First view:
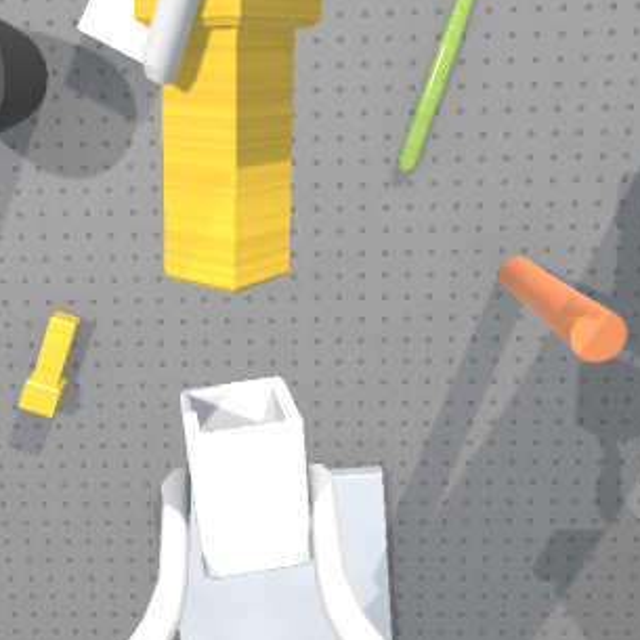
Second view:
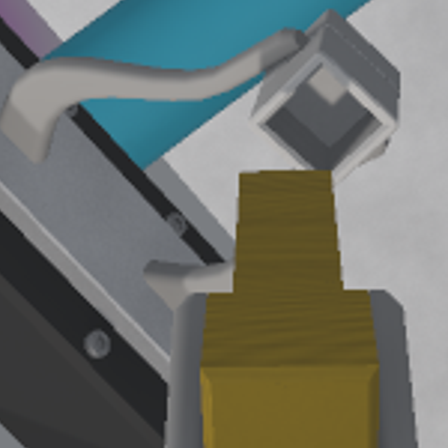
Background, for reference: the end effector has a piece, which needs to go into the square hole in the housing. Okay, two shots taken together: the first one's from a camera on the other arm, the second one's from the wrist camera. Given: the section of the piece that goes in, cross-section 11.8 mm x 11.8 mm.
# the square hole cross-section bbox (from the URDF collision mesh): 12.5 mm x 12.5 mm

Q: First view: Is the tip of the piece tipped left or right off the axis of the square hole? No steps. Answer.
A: Left

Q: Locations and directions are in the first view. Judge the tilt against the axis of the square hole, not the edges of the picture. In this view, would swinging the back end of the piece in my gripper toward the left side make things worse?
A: No

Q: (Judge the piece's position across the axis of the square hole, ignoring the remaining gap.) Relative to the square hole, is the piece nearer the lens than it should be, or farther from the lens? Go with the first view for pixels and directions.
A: Nearer

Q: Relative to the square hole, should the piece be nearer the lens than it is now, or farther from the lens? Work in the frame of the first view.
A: Farther

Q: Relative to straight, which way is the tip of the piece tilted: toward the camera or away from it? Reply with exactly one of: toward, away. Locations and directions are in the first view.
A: toward

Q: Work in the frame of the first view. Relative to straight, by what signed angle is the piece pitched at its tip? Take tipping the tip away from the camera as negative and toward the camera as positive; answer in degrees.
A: +3°
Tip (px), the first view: (227, 277)
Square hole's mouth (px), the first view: (238, 405)
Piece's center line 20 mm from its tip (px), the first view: (228, 127)
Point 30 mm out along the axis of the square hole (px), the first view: (217, 208)
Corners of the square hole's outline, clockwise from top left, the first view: (192, 393), (272, 381), (287, 418), (200, 431)
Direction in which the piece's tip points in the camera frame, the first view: [0.00, 0.96, 0.27]
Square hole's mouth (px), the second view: (323, 125)
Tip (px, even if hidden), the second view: (286, 208)
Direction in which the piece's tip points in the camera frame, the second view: [0.00, -0.33, 0.94]
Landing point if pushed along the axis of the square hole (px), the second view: (300, 145)
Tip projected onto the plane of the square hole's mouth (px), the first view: (242, 420)
